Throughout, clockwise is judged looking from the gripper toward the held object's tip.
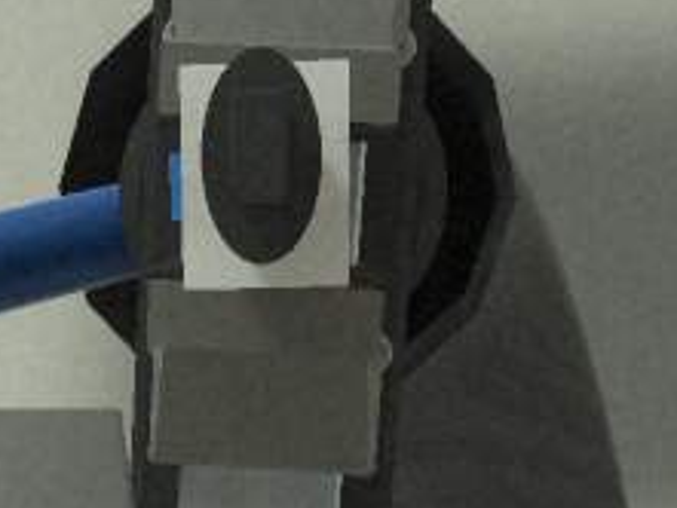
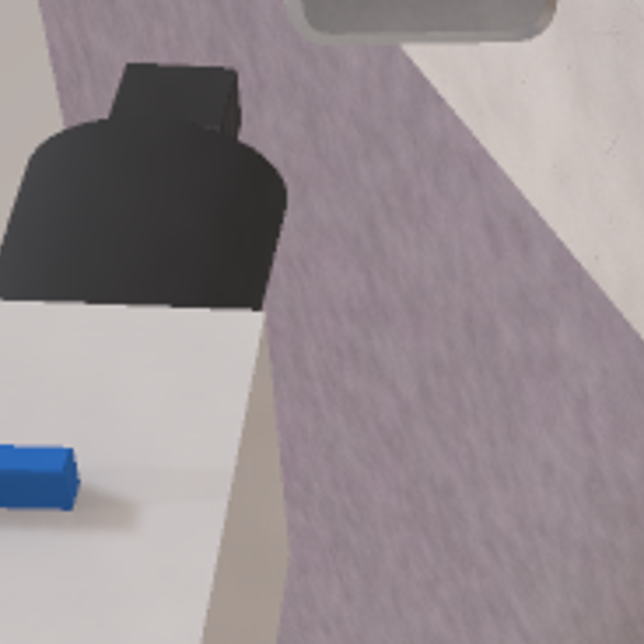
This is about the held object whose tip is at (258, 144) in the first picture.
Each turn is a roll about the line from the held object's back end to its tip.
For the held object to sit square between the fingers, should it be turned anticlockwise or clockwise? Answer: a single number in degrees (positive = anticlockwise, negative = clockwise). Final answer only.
+4
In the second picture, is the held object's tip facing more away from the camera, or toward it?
away
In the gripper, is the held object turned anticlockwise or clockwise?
clockwise
